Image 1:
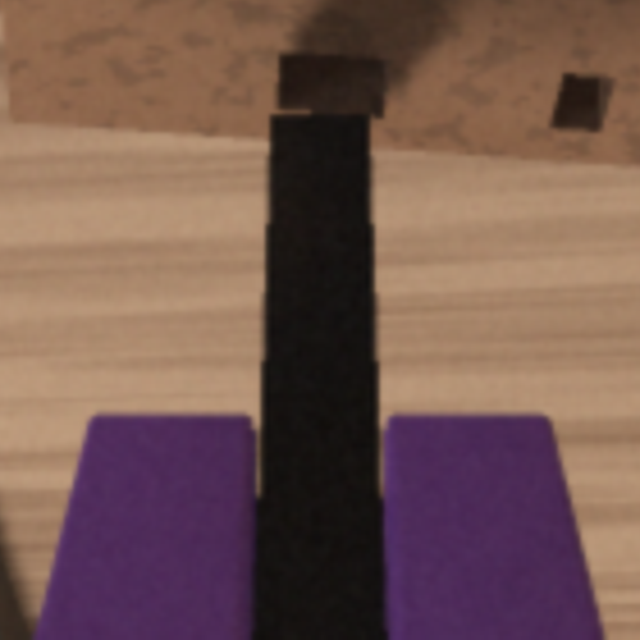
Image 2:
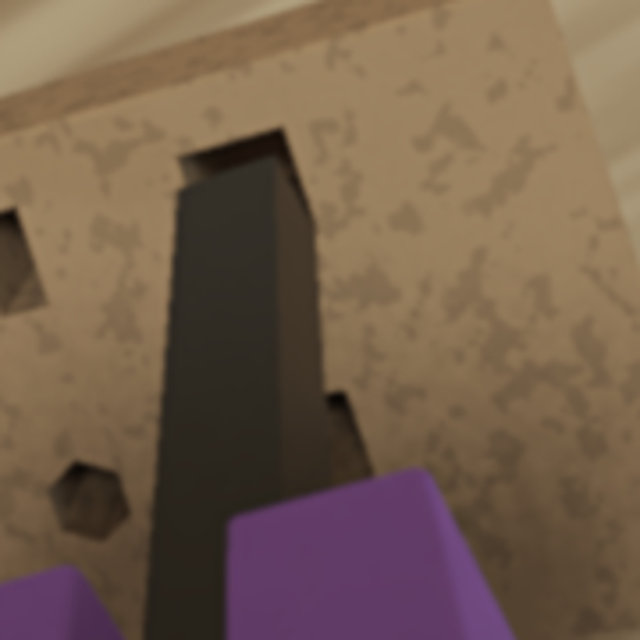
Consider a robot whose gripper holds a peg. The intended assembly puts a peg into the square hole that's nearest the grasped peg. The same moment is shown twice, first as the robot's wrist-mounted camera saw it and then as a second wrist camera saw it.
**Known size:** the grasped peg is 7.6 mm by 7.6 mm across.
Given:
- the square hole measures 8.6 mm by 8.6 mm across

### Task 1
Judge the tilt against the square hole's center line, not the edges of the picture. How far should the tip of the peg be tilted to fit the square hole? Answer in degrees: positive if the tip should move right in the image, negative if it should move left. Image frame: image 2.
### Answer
+11°

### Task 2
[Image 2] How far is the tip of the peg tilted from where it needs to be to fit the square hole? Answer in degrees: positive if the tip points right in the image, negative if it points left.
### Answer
-11°

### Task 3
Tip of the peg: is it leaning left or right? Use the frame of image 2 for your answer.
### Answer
Left.

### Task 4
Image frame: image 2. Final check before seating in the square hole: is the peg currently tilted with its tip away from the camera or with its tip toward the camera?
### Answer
It is tilted with its tip 18° toward the camera.

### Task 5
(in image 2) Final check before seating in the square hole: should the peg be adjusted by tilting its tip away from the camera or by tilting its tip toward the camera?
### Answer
It should be adjusted by tilting its tip 18° away from the camera.

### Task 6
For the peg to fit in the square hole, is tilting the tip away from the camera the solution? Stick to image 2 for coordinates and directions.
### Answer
Yes

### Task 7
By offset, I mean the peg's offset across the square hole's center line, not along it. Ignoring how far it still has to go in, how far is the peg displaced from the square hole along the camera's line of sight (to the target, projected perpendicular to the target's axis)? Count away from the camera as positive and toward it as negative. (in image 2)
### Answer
-0.7 mm

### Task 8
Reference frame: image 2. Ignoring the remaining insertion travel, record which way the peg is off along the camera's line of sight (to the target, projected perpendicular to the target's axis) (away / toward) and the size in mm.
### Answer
Toward, 0.7 mm

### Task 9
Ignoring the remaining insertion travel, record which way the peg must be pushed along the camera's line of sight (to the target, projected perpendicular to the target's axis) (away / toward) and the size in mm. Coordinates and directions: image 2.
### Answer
Away, 0.7 mm

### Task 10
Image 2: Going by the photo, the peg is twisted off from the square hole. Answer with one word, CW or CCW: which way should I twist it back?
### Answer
CW

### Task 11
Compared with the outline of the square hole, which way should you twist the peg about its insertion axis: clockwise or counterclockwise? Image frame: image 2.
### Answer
Twist it clockwise.

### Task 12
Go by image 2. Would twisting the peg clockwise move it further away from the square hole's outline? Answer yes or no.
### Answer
No
